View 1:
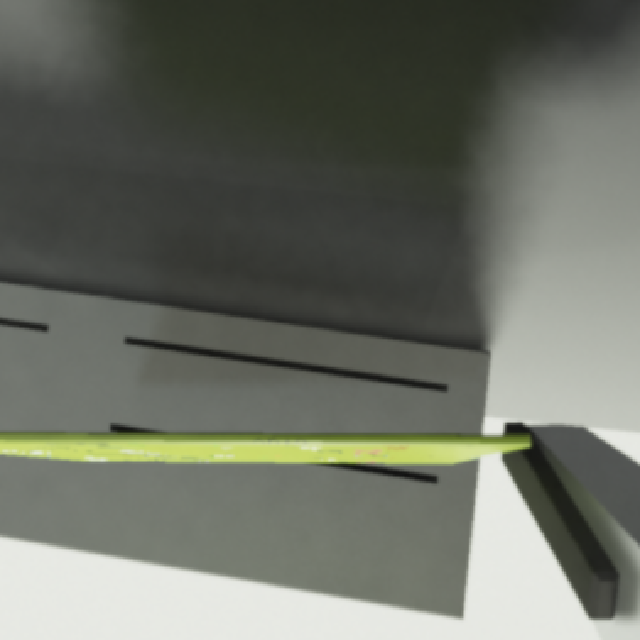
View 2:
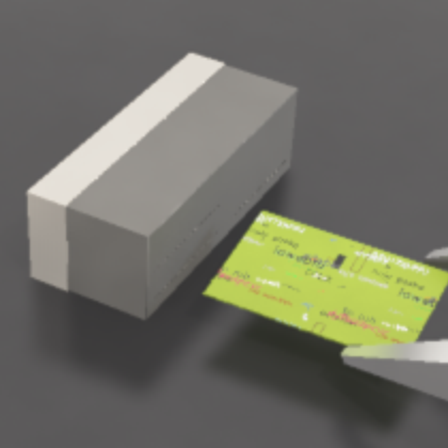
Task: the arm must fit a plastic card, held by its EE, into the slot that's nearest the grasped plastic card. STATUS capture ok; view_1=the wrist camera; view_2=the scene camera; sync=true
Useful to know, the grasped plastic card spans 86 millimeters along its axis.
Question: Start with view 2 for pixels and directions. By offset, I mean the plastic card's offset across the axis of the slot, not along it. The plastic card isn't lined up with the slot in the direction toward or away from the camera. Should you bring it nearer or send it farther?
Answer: Farther
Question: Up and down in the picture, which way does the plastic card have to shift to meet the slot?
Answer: Down
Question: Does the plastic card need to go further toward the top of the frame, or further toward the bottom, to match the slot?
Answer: Further toward the bottom
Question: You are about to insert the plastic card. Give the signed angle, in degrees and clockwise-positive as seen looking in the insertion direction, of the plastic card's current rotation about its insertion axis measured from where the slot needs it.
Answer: -8.6°
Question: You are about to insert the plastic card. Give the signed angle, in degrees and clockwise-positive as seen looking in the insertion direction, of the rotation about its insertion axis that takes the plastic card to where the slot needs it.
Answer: +8.6°
